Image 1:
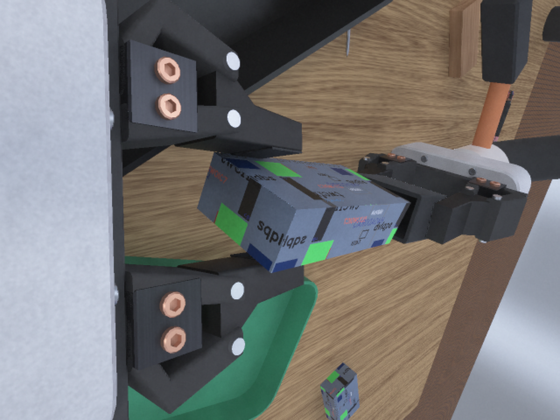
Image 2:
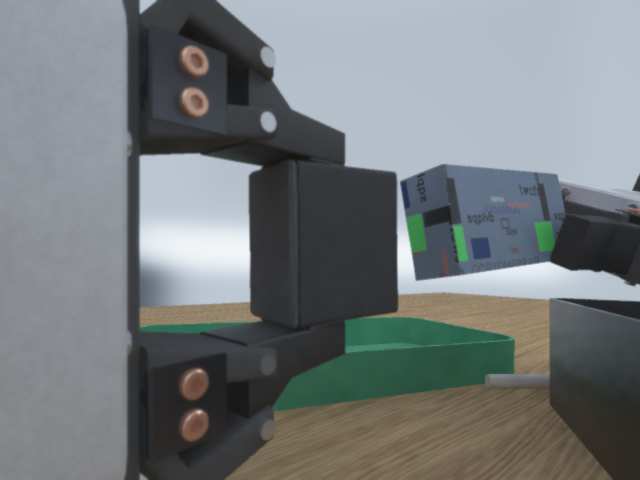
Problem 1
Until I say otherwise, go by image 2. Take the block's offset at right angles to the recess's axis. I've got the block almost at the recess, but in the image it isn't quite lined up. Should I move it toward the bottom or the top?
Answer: bottom

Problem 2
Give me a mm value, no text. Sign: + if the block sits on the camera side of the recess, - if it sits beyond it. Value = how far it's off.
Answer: 4

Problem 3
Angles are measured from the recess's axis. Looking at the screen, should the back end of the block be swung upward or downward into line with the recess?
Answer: downward
